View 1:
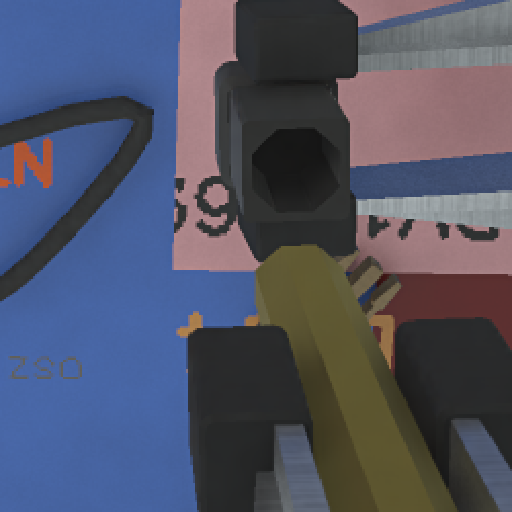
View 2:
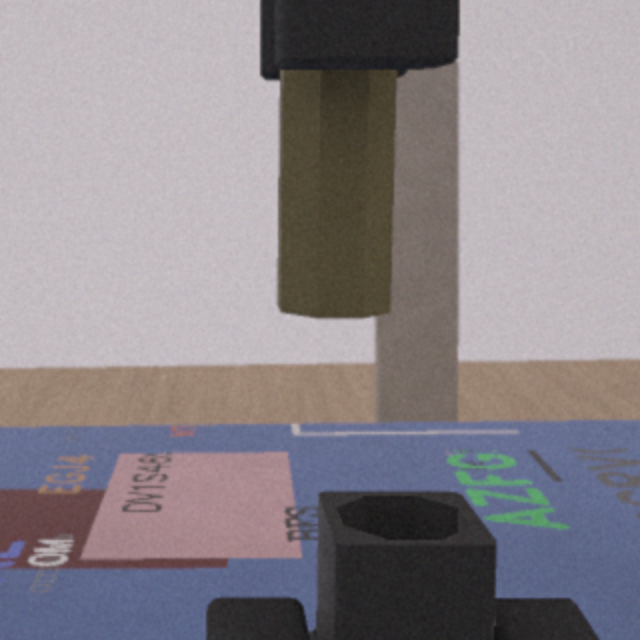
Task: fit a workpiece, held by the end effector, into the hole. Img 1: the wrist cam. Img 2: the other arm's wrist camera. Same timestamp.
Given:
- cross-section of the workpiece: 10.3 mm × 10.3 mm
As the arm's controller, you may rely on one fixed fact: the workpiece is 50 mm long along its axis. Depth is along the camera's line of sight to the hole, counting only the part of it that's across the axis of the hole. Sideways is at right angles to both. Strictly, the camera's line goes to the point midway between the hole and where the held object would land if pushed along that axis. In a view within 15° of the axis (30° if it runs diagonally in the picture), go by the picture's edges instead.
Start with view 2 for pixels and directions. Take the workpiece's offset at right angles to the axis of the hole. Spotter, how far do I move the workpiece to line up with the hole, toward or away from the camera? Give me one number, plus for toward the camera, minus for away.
+2 mm

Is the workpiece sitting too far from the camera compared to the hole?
Yes
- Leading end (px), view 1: (298, 285)
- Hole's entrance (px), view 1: (296, 170)
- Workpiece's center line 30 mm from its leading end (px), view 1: (357, 441)
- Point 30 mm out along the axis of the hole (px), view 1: (341, 275)
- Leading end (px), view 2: (332, 308)
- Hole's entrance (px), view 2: (402, 516)
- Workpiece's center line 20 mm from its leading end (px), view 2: (336, 97)
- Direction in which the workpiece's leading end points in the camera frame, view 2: [0.00, 0.99, 0.13]
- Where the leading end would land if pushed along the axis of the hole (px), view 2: (329, 505)
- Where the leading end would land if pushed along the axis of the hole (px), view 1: (274, 217)
